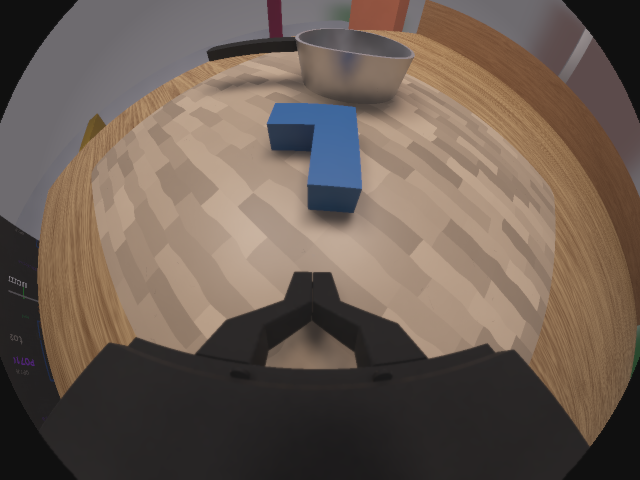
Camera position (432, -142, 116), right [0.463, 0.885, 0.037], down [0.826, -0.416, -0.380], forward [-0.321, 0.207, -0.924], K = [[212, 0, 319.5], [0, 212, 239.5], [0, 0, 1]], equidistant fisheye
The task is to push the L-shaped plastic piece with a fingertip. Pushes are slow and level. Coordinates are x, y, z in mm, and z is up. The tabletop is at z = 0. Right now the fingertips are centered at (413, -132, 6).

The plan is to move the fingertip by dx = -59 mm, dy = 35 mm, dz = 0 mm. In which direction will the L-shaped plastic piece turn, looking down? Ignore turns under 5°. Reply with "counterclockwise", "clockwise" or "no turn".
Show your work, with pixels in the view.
The push goes from (312, 281) to (319, 176).
In the view, it goes mostly up.
The center of mass is at (321, 143). Projected to the push's height, it's at (321, 150).
The push's line passes through the center of mass.
Pushing up, through the center of mass, slides it with almost no turn.
Answer: no turn

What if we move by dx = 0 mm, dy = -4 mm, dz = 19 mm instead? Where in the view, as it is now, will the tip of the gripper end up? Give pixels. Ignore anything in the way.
(304, 277)
